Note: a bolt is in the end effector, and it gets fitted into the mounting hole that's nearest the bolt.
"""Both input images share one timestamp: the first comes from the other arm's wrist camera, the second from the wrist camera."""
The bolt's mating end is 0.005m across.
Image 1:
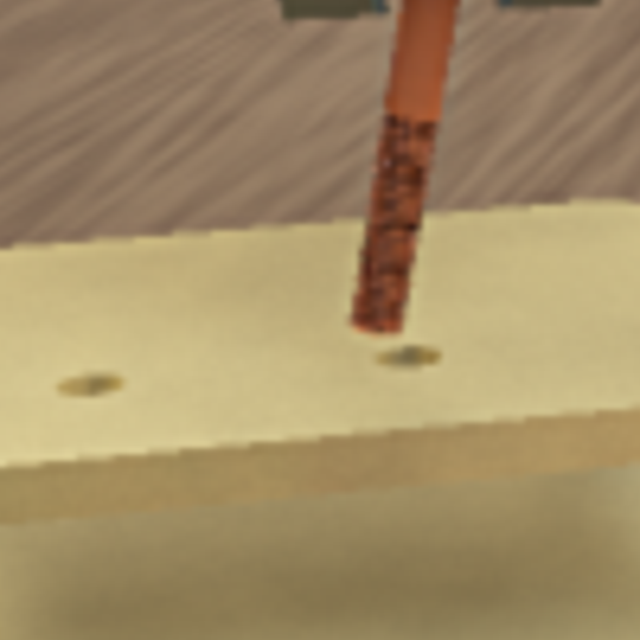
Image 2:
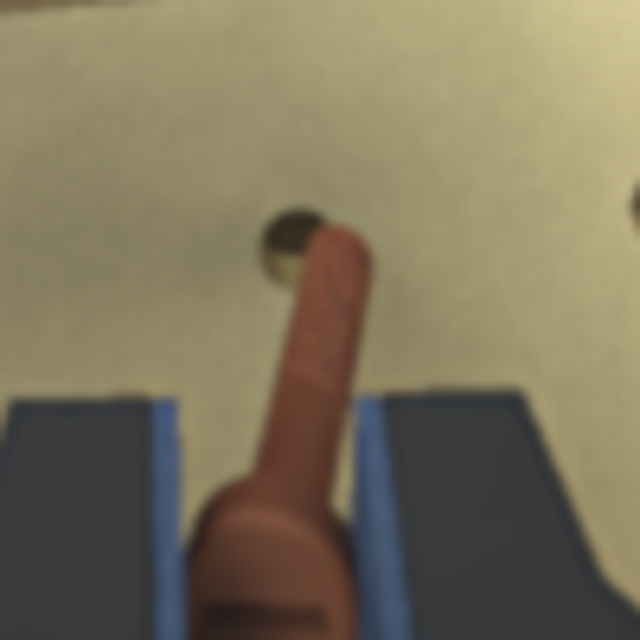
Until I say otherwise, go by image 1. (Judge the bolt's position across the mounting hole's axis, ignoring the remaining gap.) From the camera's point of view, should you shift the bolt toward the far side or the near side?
The far side
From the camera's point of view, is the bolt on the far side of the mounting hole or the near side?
The near side
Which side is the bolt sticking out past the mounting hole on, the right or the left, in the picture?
left
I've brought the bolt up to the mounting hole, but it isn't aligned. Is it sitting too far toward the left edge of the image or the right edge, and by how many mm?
The left edge, 2.7 mm
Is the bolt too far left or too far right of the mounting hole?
left
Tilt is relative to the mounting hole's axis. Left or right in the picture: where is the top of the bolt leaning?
Right
